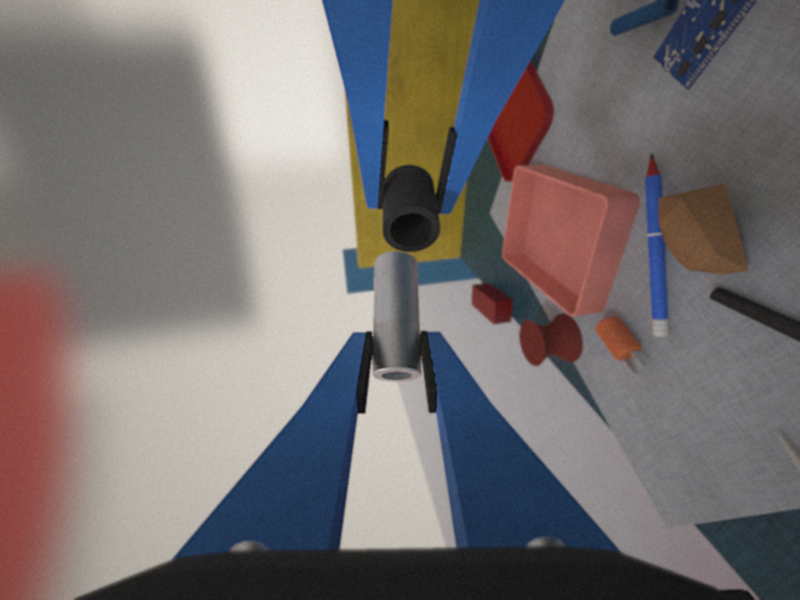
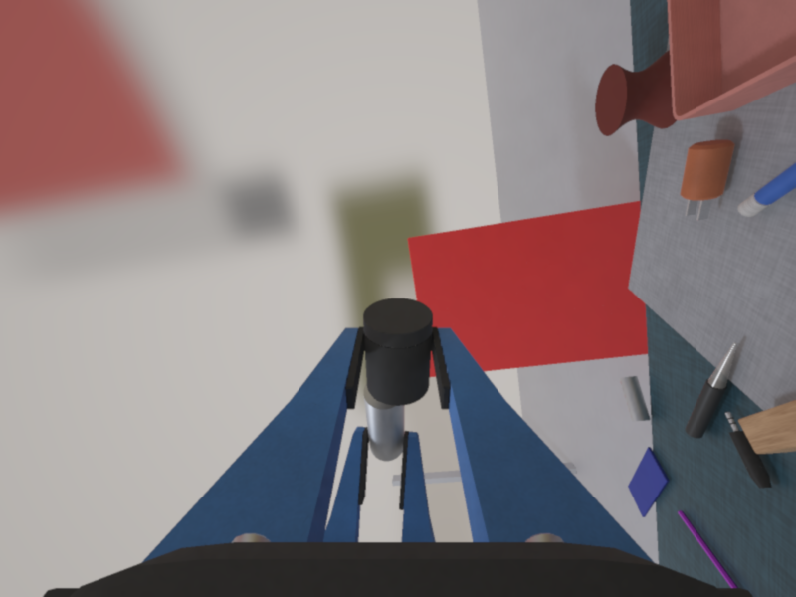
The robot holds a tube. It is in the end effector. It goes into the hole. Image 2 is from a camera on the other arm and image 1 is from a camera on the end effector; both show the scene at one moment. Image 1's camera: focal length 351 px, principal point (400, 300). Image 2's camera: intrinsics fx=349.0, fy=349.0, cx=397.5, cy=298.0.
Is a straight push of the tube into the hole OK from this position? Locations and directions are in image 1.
No. Tilt the tube's tail end 12 deg to the near side, pivoting on its leading end. Move the tube 7.2 mm right and 6.9 mm to the near side. Then guide it straight in.
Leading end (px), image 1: (396, 263)
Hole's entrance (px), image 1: (411, 230)
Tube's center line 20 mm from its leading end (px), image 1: (396, 307)
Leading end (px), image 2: (384, 391)
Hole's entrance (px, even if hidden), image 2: (398, 382)
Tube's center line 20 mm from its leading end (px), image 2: (385, 416)
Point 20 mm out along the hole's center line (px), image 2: (398, 418)
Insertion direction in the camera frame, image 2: [0.00, -0.88, -0.48]
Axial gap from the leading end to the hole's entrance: 12.2 mm
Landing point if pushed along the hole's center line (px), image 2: (383, 369)
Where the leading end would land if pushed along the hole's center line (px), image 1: (395, 244)
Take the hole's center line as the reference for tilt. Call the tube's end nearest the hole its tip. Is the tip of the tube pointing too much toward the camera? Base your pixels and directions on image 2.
Yes
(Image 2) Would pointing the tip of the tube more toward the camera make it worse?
Yes
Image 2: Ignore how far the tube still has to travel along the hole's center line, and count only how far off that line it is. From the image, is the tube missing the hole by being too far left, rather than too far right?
Yes
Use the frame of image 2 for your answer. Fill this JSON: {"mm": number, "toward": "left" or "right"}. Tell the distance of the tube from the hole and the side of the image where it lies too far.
{"mm": 5.8, "toward": "left"}
